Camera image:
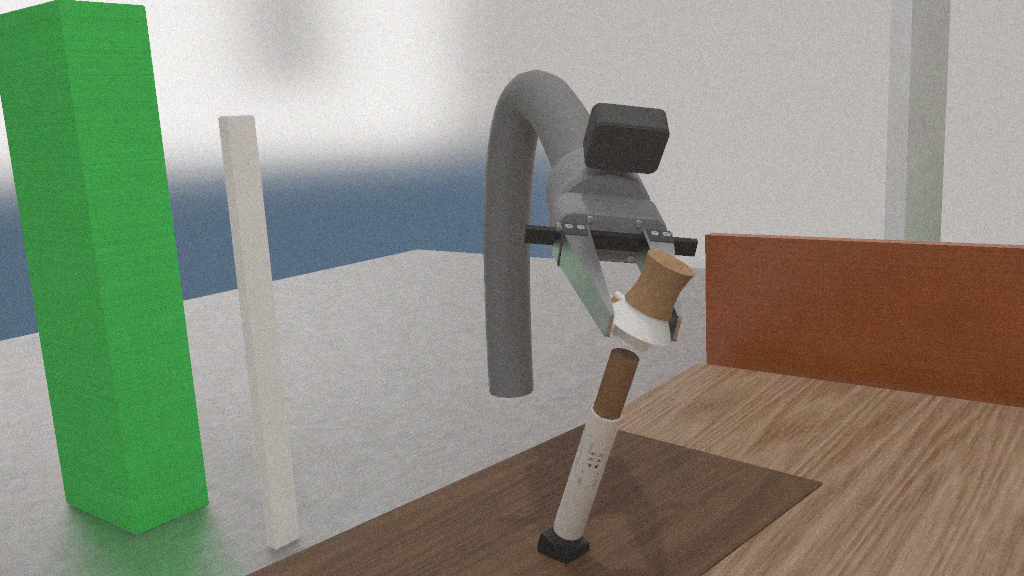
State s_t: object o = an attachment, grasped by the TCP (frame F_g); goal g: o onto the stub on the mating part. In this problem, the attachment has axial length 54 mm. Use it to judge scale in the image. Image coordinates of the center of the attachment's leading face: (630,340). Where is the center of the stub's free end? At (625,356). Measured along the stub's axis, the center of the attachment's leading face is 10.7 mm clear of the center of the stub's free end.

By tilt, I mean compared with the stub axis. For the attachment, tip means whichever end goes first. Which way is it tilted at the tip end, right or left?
left

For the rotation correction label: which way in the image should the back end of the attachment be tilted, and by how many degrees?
Left, 9°

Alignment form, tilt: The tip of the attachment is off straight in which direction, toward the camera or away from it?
The tip is off straight by 8° toward the camera.

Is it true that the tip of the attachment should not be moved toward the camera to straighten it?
Yes

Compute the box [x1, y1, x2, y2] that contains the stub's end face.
[610, 347, 639, 364]

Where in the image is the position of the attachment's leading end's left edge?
(611,330)

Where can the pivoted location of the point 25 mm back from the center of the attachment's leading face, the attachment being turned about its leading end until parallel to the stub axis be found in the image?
(641,304)

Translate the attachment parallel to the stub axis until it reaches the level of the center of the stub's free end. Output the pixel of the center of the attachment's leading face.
(625,355)

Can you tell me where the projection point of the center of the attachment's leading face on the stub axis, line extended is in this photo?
(630,340)

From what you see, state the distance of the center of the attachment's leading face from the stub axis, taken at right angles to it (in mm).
1
